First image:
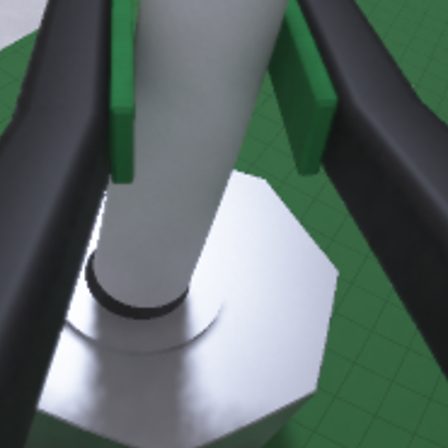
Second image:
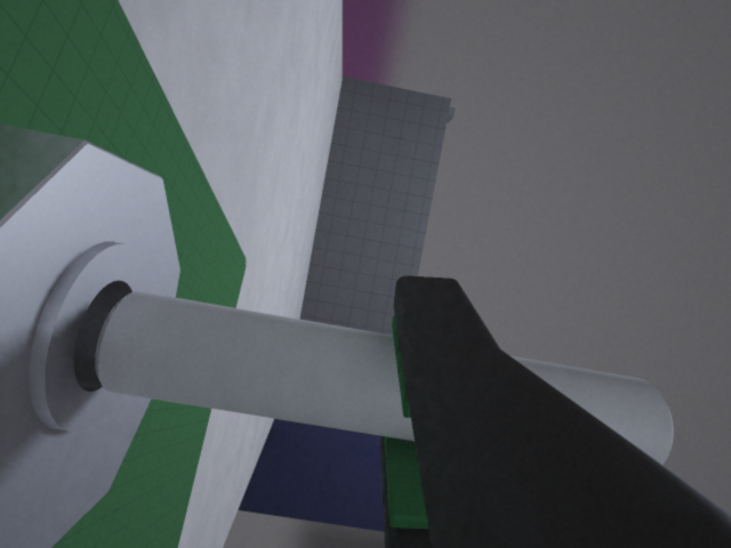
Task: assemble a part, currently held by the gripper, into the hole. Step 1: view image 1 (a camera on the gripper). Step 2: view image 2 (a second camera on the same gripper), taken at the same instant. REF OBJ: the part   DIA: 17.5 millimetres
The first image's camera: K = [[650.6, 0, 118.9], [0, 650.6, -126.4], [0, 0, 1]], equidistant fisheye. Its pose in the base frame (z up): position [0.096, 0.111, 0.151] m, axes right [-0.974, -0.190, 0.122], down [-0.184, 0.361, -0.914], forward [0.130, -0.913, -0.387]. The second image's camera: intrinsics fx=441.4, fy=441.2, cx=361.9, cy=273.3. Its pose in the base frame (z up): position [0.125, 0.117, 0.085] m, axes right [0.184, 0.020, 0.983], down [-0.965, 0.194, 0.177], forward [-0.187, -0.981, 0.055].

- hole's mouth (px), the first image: (138, 274)
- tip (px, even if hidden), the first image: (142, 269)
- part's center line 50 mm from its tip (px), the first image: (198, 60)
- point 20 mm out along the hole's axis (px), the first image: (155, 211)
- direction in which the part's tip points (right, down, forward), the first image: [-0.12, 0.91, 0.39]
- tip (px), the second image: (120, 339)
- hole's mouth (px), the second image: (108, 334)
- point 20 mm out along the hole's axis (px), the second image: (224, 354)
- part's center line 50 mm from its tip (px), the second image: (403, 386)
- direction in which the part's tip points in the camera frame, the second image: [-0.98, -0.18, -0.06]
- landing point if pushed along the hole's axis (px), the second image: (107, 337)
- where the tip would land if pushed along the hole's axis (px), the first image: (140, 275)

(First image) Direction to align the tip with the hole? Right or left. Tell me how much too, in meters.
left, 0.0004 m
